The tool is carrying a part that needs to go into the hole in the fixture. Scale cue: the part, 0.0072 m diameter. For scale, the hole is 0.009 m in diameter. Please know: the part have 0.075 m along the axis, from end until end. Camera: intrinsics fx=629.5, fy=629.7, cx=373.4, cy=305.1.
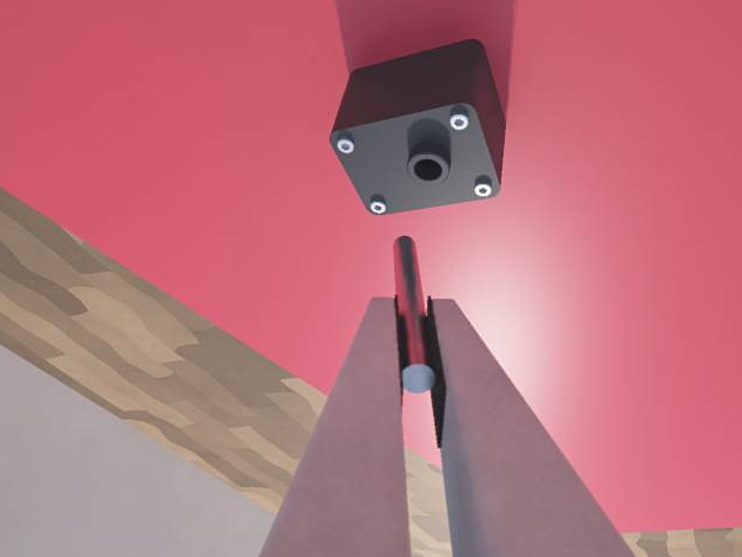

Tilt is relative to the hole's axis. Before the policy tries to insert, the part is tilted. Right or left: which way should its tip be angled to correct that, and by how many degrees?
Right, 6 degrees
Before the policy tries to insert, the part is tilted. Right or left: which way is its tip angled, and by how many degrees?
Left, 6 degrees
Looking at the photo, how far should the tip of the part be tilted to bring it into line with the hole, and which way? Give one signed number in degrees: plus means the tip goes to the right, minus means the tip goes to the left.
6°
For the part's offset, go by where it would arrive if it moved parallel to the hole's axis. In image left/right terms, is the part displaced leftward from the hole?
Yes
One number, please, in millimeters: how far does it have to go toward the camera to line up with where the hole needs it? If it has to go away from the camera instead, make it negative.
+9.8 mm
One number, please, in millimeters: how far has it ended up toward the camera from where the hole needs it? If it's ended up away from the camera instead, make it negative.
-9.8 mm
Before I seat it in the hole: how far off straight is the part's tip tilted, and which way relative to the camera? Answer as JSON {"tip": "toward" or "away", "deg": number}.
{"tip": "away", "deg": 29}
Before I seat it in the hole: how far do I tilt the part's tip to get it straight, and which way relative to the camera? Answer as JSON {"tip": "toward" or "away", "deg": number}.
{"tip": "toward", "deg": 29}
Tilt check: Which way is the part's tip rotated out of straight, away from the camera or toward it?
The tip is rotated 29° away from the camera.
